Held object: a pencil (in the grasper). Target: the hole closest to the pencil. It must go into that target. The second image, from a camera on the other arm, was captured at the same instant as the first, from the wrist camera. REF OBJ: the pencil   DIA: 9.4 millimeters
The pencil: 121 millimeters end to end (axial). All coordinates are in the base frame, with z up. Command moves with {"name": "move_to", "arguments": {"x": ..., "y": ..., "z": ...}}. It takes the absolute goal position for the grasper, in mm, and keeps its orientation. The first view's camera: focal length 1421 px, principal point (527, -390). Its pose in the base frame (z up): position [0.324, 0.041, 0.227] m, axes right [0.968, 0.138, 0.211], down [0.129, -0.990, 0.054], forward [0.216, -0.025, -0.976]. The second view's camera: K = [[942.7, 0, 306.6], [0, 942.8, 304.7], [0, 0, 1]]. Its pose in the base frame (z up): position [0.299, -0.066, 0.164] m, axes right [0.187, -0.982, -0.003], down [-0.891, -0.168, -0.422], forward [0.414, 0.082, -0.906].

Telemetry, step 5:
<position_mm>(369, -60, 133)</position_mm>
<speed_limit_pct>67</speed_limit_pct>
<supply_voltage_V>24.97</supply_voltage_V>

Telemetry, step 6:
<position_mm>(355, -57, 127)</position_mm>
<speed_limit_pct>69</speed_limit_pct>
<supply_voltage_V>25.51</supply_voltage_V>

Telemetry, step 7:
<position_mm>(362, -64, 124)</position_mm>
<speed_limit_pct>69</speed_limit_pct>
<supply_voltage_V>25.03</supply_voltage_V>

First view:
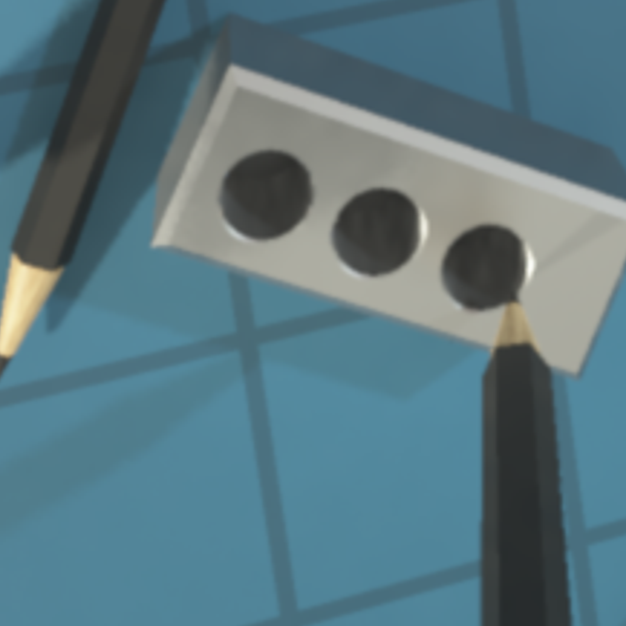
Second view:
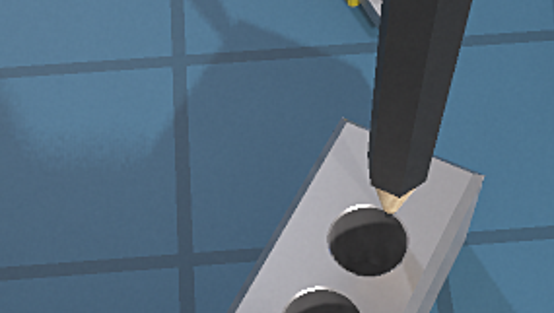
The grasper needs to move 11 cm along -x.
{"name": "move_to", "arguments": {"x": 252, "y": -64, "z": 124}}
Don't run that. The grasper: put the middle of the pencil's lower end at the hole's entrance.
{"name": "move_to", "arguments": {"x": 358, "y": -61, "z": 122}}
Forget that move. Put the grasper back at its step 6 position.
{"name": "move_to", "arguments": {"x": 355, "y": -57, "z": 127}}
